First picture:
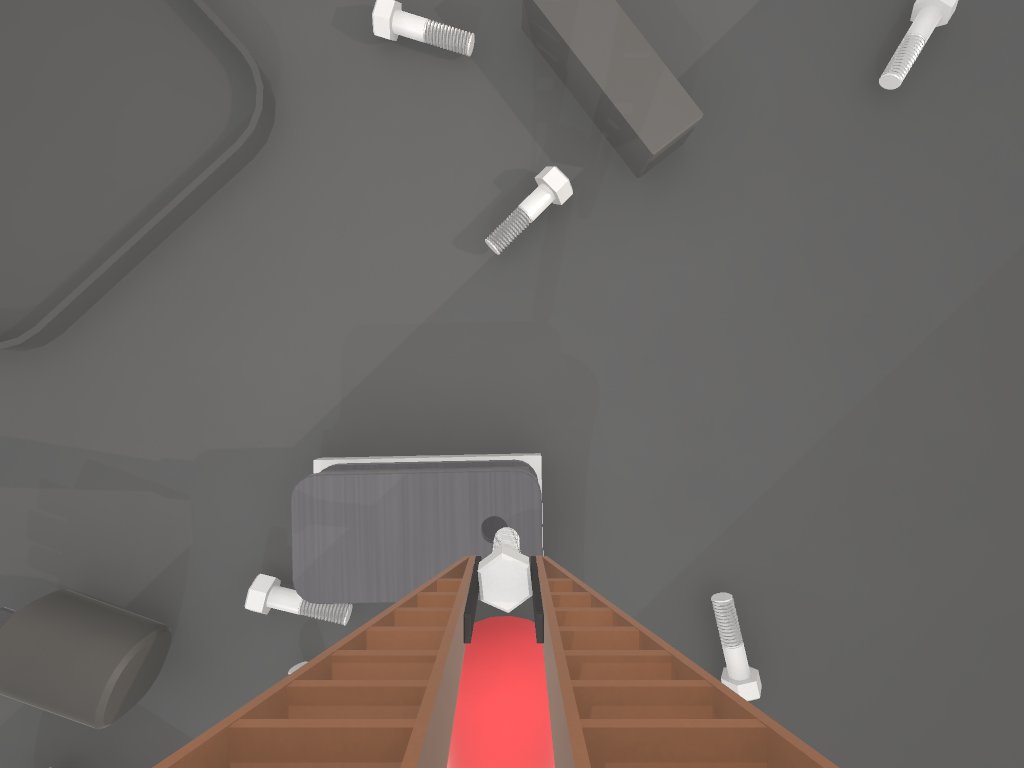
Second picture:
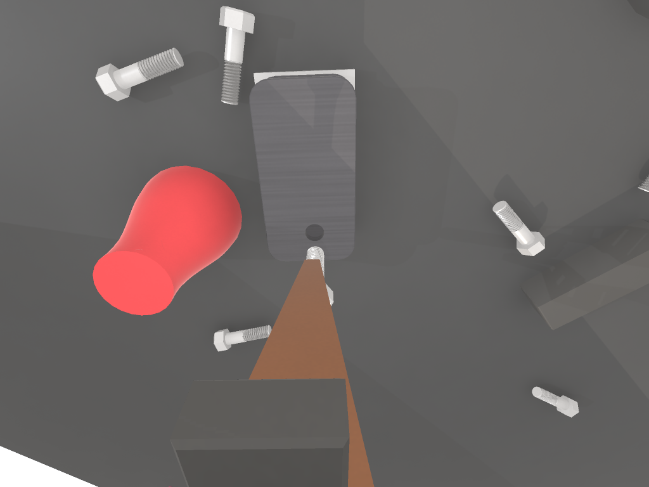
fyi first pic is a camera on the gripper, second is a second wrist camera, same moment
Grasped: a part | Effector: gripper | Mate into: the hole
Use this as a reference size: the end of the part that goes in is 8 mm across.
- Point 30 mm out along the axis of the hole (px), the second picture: (313, 266)
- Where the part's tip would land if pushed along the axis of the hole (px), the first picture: (507, 528)
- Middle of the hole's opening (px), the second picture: (314, 232)
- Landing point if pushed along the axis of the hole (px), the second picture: (315, 240)
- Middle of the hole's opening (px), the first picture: (494, 529)
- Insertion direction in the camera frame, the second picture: [-0.01, -0.47, 0.88]
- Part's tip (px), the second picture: (315, 253)
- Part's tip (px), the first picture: (506, 539)
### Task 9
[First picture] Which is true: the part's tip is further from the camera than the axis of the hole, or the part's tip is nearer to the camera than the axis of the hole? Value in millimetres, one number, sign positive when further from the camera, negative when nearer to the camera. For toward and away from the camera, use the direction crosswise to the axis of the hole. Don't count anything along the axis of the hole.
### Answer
-0.8
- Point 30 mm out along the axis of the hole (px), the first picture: (490, 559)
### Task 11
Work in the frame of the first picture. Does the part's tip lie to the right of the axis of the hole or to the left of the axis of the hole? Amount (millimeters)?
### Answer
4.1 mm right
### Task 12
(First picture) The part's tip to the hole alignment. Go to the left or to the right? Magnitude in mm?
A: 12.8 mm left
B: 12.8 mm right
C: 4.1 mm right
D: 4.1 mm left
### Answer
D
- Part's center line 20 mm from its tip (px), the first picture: (505, 561)
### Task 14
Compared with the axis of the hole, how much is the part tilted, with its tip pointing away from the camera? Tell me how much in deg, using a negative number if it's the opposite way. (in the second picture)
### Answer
0.0
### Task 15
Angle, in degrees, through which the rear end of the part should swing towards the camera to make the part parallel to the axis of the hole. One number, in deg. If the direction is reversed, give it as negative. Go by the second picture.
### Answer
0.0
